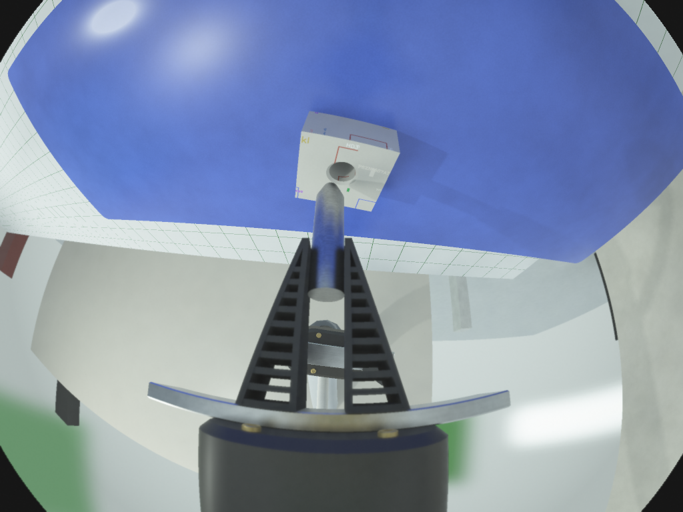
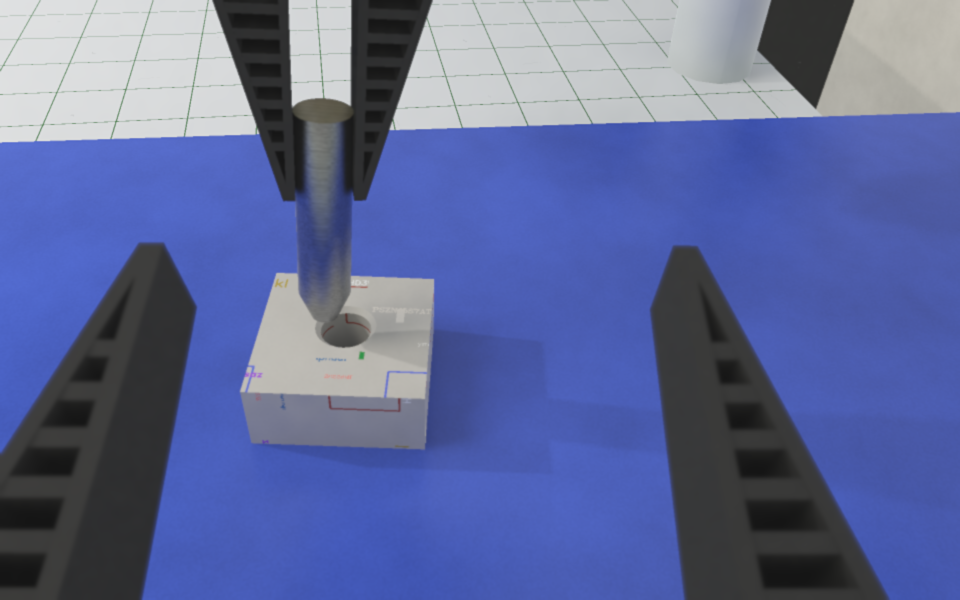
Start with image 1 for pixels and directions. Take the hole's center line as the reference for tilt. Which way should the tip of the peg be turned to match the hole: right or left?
Right
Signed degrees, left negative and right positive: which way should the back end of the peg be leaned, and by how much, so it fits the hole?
-4°
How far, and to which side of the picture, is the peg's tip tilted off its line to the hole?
4° to the left
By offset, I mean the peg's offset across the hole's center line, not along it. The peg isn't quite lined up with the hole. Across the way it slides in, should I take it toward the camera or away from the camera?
toward
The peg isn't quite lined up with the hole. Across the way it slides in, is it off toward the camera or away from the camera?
away
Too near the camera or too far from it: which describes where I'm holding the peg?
Too far from it.
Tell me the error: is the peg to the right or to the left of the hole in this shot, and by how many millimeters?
To the left, 5 millimeters
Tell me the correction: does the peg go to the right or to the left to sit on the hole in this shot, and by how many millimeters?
To the right, 5 millimeters
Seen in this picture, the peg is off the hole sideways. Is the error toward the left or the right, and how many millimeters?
Toward the left, 5 mm
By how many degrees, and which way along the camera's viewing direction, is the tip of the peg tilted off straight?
4° away from the camera
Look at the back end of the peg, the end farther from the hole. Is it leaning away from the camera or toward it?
Toward it
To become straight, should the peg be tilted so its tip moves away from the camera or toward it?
It should be tilted so its tip moves toward the camera.
